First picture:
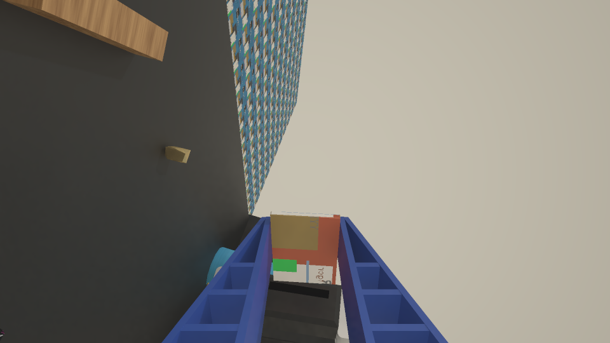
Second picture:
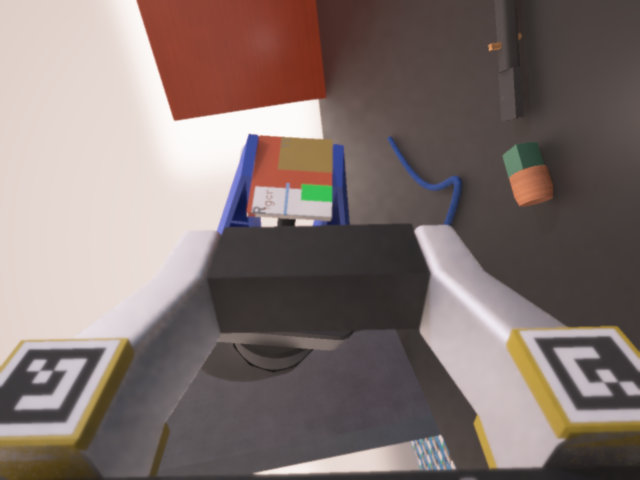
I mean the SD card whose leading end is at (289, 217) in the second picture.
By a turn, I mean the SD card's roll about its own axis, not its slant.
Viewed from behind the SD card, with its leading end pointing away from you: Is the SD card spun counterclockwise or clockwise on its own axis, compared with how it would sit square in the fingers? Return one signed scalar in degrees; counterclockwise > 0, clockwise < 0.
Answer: -4

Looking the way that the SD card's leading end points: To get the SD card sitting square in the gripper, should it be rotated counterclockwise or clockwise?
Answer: Counterclockwise

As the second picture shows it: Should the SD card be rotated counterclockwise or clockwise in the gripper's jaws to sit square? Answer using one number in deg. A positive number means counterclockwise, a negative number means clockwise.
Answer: -4

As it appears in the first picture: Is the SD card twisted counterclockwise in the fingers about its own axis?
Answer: No
